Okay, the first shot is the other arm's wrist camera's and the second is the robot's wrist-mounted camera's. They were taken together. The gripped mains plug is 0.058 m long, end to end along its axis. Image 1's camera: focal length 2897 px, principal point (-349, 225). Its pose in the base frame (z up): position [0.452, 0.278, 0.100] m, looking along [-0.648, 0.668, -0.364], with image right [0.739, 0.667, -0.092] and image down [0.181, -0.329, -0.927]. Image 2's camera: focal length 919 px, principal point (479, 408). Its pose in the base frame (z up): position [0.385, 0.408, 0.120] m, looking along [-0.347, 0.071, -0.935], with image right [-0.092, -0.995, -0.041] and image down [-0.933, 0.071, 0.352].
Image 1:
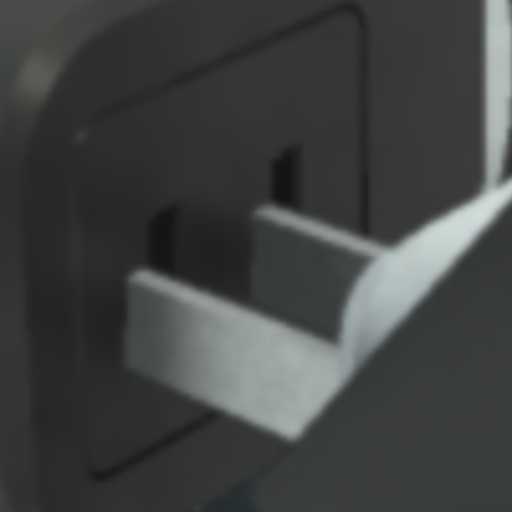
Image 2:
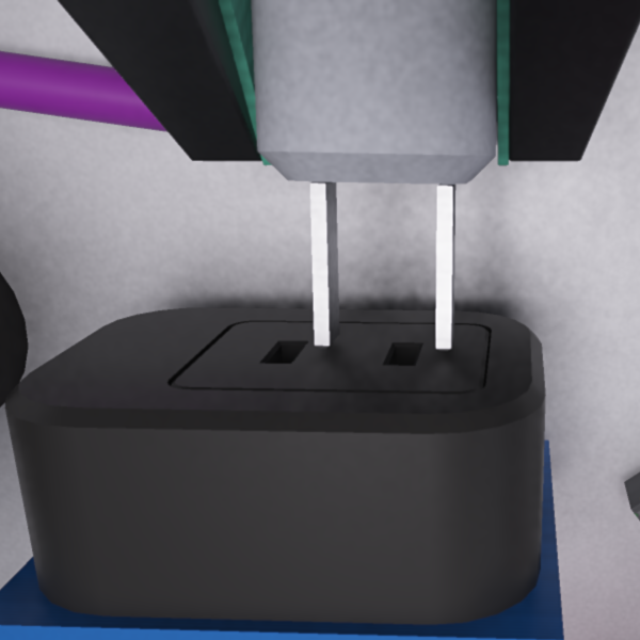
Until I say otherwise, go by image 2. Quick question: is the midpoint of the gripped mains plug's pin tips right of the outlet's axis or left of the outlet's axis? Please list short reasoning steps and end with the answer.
Leading end at (386, 344), outlet at (344, 352)
Gap along the axis ≈ 0.5 mm
Pushed straight in, it lands at (386, 348)
Its miss has a component of 42.6 px right
Scale that way ≈ 9.41 px/mm
Offset = 42.6 / 9.41 = 4.5 mm
Answer: Right
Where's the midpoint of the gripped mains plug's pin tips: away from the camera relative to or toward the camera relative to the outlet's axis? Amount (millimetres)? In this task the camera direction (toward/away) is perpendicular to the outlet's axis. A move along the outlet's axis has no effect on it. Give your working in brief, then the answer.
Image 2: leading end at (386, 344), outlet at (344, 352)
Image 1: leading end at (193, 283), outlet at (228, 236)
Let g be the gap along the axis, d the offset away from image 2's camera, and s the offset to the right in image 2
s ≈ 4.5 mm
In image 2 it looks 0.7 mm out along the axis: 0.96 g + 0.29 d - 0.01 s = 0.7
In image 1 it looks 3.4 mm across the axis (down is positive): 0.8 d + 0.6 s = 3.4
Solving: g = 0.5 mm, d = 0.9 mm
Answer: 0.9 mm away
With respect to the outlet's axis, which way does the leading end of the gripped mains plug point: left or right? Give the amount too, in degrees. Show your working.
Leading end at (386, 344)
30 mm back along its center line: (384, 46)
If it were straight, that would be at (376, 44)
The difference has a component of 8.5 px right
At about 10.29 px/mm, that's 8.5 / 10.29 = 0.8 mm
Its back end leans asin(0.8 / 30) = 2° that way, so its leading end points left
Answer: 2° left
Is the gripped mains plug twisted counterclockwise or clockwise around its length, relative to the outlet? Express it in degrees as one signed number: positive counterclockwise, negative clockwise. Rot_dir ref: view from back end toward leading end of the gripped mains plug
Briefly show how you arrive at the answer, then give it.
Across its leading end, its midline runs from (320, 342) to (452, 345)
Matched to the outlet, that would run from (320, 342) to (452, 346)
So it's rolled about 1° counterclockwise
Answer: 1
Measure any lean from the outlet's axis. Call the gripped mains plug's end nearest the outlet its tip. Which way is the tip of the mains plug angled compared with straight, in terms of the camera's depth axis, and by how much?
Toward the camera, 5°
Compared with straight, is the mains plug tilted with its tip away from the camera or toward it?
It's tilted with its tip toward the camera.
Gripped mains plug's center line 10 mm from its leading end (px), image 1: (322, 334)
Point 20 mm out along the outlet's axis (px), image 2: (334, 158)
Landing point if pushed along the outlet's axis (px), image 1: (187, 281)
